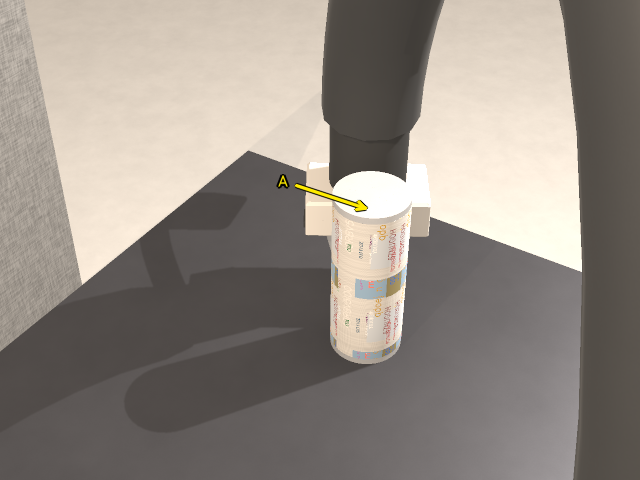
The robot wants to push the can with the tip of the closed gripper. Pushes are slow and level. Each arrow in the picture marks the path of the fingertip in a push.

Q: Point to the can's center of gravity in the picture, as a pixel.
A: (368, 270)

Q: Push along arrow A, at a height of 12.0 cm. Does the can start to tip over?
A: Yes
